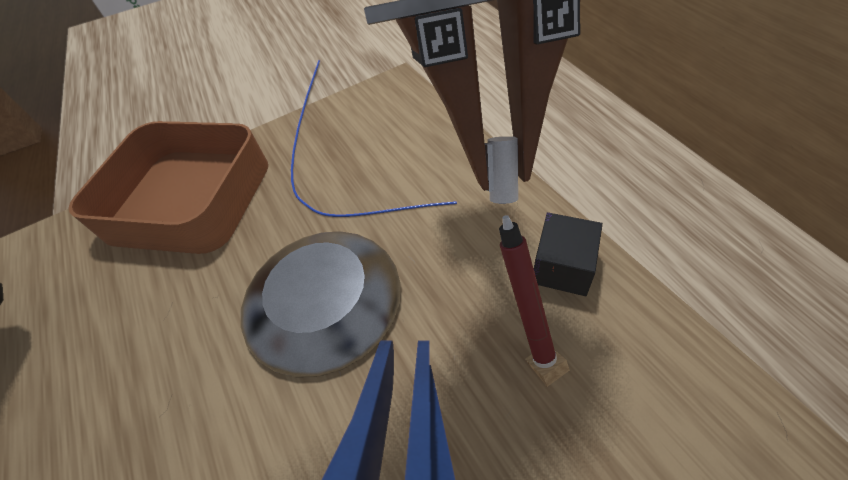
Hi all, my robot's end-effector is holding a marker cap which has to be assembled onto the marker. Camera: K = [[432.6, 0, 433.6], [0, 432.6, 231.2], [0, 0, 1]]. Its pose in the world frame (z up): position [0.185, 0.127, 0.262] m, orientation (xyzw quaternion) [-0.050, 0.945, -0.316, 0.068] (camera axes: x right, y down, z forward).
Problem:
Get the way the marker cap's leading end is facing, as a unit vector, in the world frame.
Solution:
[-0.07, 0.53, -0.85]
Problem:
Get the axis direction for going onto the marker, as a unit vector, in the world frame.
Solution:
[-0.27, 0.33, -0.90]
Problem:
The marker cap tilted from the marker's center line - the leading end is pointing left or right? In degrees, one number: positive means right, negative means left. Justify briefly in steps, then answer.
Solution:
Leading end at (504, 199)
20 mm back along its center line: (502, 158)
If it were straight, that would be at (493, 162)
The difference has a component of 10.1 px right
At about 2.22 px/mm, that's 10.1 / 2.22 = 4.5 mm
Its rear end leans asin(4.5 / 20) = 13° that way, so its leading end points left
So: -13
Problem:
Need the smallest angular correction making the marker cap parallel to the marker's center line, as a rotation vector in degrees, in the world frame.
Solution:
[-12, 10, 7]
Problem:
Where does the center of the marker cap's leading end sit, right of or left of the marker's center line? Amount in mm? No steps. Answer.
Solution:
1.5 mm right
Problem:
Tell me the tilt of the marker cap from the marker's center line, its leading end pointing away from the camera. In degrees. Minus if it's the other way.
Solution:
-10
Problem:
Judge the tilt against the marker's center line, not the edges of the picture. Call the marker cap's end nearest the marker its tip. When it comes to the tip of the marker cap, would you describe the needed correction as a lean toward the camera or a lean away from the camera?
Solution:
Away
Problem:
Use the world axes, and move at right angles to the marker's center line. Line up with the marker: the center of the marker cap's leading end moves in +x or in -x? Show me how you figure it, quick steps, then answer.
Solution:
Move right ≈ -1.5 mm, along [-0.95, -0.24, 0.20]
Move away from the camera ≈ -1.8 mm, along [0.15, -0.91, -0.38]
x: -1.5 × -0.95 + -1.8 × 0.15 = 1.2 mm
So: +x
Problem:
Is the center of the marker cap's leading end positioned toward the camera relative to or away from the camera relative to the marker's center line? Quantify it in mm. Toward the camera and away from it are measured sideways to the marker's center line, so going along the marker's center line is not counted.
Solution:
1.8 mm away
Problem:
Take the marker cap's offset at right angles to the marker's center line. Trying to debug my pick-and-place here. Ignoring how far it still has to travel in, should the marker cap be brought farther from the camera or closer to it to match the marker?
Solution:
Closer
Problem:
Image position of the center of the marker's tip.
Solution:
(505, 217)
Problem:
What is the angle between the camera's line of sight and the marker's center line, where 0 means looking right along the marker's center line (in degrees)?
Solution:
60
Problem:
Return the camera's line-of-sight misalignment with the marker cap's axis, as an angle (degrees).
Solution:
73
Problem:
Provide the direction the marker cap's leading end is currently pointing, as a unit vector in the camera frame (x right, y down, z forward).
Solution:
[0.08, 0.93, 0.35]
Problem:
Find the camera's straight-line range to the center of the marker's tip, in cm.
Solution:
21.2 cm
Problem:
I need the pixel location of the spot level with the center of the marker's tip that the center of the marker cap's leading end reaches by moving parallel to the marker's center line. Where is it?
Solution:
(508, 214)
